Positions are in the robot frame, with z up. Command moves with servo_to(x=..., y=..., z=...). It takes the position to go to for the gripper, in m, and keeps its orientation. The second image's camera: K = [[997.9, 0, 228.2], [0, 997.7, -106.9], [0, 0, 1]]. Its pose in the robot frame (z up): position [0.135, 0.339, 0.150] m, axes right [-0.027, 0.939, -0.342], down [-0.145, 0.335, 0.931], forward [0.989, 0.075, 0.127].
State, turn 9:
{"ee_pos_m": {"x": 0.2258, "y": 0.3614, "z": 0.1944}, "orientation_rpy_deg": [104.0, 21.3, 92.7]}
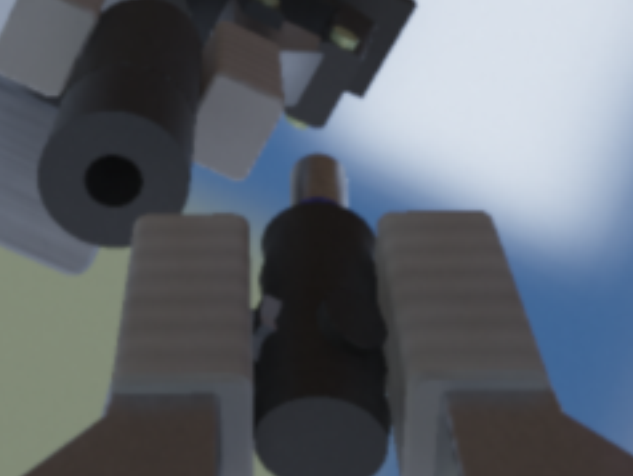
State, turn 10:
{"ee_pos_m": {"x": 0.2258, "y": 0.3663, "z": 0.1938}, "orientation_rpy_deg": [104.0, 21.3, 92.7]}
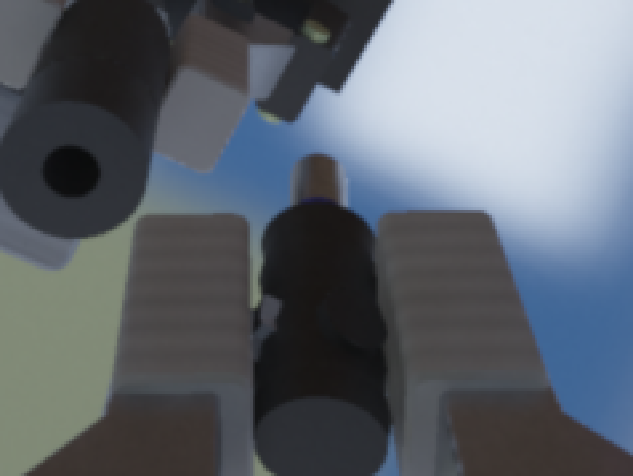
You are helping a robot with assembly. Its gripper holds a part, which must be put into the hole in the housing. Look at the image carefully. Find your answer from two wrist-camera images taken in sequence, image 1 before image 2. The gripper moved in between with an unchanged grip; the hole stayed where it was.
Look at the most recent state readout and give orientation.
[104.0, 21.3, 92.7]
